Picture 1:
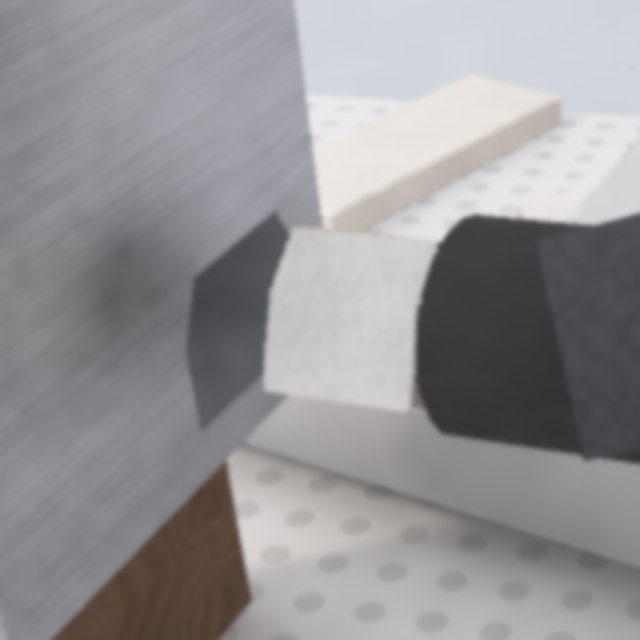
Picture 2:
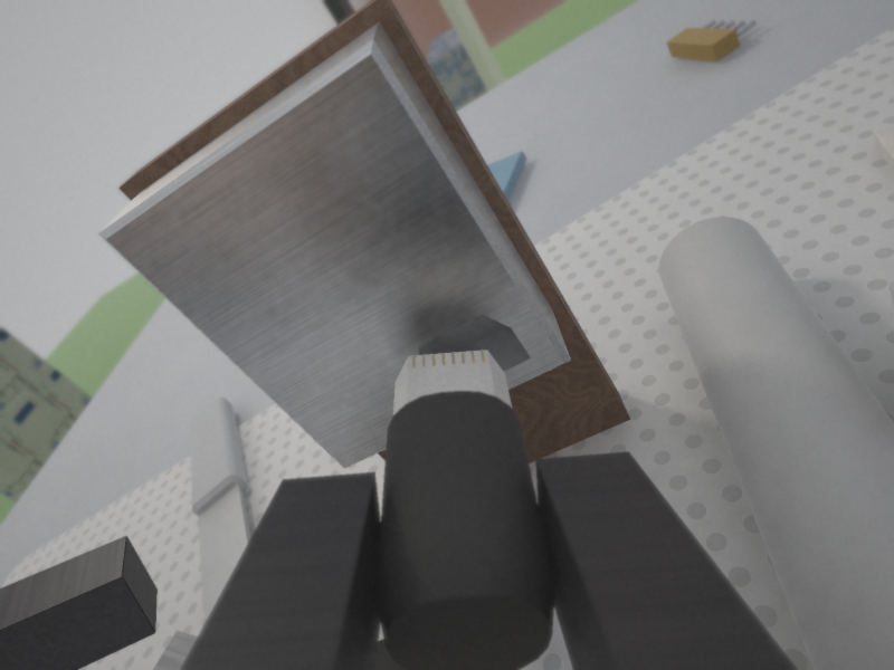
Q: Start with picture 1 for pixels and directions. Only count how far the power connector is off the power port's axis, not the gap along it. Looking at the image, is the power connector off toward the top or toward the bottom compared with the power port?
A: It's off toward the top of the image.
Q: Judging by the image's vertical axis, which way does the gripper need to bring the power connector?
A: Down
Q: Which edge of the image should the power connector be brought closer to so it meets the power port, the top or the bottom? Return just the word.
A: bottom
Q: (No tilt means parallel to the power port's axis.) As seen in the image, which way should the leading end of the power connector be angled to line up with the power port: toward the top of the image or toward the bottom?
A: top
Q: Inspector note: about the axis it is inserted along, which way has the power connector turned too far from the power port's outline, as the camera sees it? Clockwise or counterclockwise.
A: clockwise
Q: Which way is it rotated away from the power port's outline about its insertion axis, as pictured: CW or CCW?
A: CW
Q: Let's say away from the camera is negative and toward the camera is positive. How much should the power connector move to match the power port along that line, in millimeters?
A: -4.4 mm
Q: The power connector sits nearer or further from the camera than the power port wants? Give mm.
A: Nearer, 4.4 mm.
